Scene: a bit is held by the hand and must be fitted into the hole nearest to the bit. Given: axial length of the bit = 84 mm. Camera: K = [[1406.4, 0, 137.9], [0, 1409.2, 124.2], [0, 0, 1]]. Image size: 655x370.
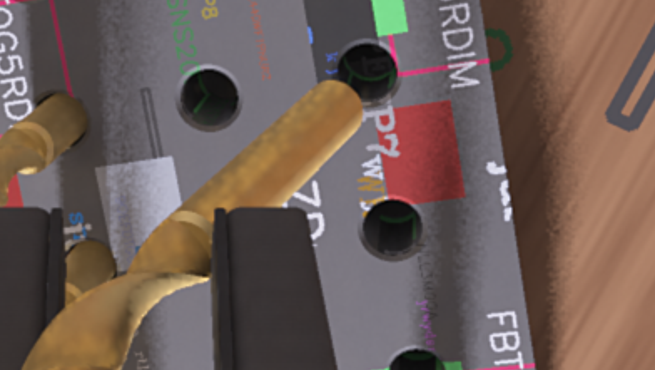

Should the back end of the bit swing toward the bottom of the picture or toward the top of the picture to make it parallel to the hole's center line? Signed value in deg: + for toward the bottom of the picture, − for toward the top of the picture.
-10
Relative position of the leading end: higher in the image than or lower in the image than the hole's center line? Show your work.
Leading end at [336, 106], hole at [366, 73]
Gap along the axis ≈ 26.9 mm
Pushed straight in, it lands at [347, 67]
Its miss has a component of 5.8 px toward the top of the picture
Scale that way ≈ 7.43 px/mm
Offset = 5.8 / 7.43 = 0.8 mm
Final answer: higher
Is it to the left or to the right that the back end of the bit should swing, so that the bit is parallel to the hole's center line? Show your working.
Leading end at [336, 106]
50 mm back along its center line: [123, 309]
If it were straight, that would be at [302, 228]
The difference has a component of 182.7 px to the left
At about 11.89 px/mm, that's 182.7 / 11.89 = 15.4 mm
Its back end leans asin(15.4 / 50) = 18° that way, so its leading end points to the right
Final answer: right
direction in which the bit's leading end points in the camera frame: [0.48, -0.36, 0.80]
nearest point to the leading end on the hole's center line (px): [358, 114]
